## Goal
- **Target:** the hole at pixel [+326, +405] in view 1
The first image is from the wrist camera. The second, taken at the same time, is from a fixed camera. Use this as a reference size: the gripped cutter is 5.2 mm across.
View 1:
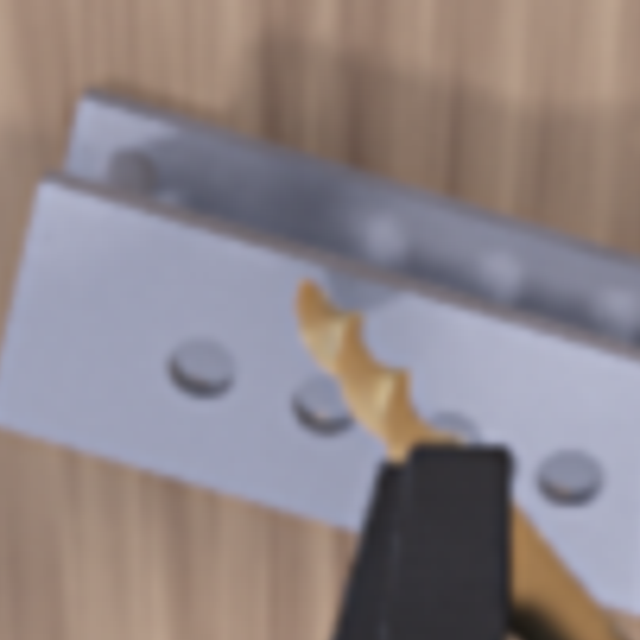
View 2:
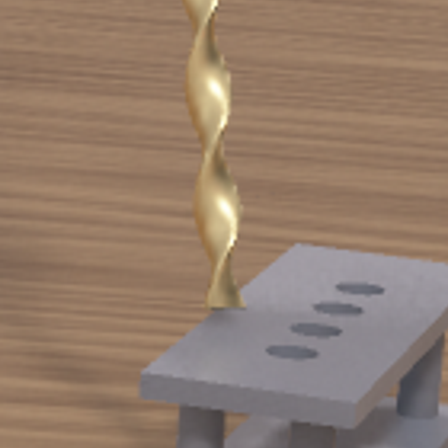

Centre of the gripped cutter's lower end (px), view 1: (316, 306)
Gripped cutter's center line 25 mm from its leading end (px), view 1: (401, 417)
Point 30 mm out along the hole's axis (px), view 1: (284, 609)
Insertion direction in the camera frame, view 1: [0.09, -0.56, 0.83]
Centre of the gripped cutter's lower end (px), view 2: (224, 308)
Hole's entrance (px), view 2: (315, 330)
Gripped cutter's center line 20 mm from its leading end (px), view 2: (211, 127)
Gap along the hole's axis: 2 mm
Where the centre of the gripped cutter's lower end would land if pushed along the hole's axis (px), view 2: (223, 325)
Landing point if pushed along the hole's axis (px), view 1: (319, 295)

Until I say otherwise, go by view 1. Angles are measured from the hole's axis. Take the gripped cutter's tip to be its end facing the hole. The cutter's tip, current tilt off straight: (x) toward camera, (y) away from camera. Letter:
y

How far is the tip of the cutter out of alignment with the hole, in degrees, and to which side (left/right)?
18 degrees, left

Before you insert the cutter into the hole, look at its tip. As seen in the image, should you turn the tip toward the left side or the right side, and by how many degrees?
The right side, 18 degrees

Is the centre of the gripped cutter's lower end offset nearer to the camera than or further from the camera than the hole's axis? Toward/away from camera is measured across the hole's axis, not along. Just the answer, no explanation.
Nearer

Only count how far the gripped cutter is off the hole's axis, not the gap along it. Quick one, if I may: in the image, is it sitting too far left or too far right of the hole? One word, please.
left

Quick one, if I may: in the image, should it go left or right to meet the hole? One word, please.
right
